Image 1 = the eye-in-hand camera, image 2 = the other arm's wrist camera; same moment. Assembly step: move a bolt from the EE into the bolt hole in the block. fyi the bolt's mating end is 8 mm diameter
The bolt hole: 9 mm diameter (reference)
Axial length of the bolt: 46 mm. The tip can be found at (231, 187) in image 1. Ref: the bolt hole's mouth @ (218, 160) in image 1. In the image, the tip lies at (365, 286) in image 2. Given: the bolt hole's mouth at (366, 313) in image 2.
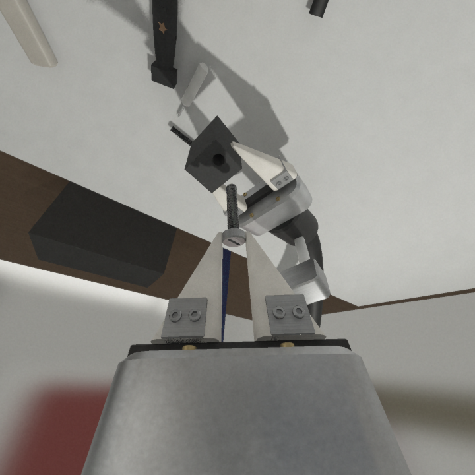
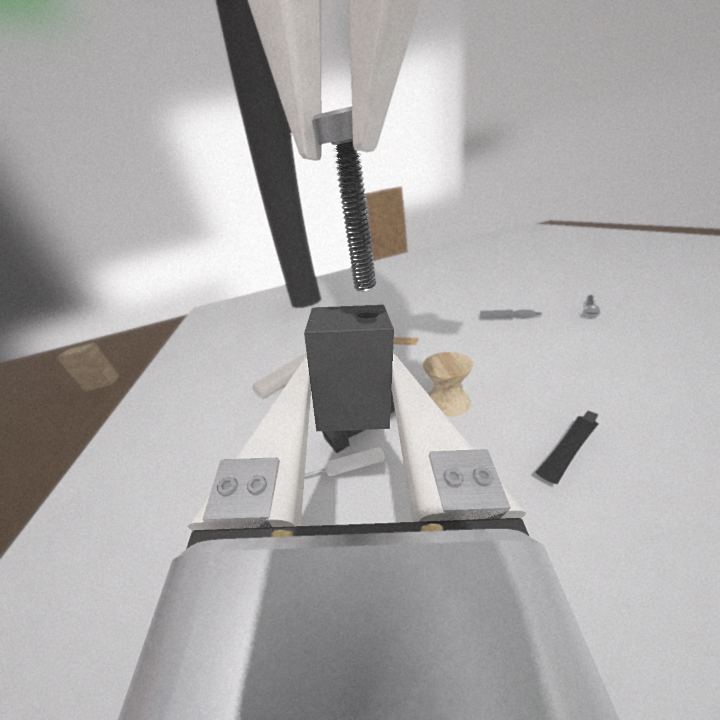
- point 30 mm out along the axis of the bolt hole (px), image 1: (217, 182)
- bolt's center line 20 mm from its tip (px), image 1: (232, 208)
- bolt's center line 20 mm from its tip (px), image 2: (356, 225)
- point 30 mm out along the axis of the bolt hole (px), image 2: (366, 235)
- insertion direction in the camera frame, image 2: [0.04, 0.87, 0.50]
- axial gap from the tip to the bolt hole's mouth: 15.3 mm
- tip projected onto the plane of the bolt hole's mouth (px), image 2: (365, 328)
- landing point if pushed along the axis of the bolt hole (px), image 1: (231, 176)
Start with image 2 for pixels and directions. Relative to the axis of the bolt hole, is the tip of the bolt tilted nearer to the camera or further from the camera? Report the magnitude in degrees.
10 degrees further
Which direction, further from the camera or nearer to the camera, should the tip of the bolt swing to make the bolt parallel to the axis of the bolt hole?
nearer
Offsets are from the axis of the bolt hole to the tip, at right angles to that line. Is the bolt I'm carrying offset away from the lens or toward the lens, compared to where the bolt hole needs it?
It's offset toward the lens.
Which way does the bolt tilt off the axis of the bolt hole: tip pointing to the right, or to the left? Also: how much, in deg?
7 degrees right
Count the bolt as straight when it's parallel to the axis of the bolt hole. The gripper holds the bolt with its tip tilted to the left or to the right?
The tip is tilted to the right.
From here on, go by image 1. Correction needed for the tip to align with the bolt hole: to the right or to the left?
left
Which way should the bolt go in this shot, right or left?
It should go left.
